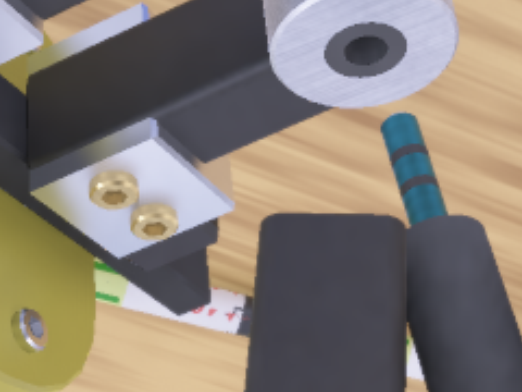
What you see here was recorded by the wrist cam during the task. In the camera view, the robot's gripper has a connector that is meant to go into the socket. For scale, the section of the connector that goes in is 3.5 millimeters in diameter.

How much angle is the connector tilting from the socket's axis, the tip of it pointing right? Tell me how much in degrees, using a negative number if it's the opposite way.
-5.6

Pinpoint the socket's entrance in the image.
x=365, y=50

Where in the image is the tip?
x=397, y=121

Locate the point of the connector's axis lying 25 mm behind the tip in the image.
x=471, y=354

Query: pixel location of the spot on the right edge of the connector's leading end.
x=410, y=117

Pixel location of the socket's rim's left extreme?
x=343, y=54

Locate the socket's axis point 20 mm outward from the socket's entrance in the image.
x=396, y=226

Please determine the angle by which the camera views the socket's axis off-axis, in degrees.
50.0 degrees

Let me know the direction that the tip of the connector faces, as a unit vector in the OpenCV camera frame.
[-0.25, -0.78, 0.58]

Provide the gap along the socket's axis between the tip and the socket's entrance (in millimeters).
9 mm

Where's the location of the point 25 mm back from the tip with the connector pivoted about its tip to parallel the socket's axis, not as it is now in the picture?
x=442, y=363

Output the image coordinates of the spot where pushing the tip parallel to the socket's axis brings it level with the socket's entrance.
x=384, y=48
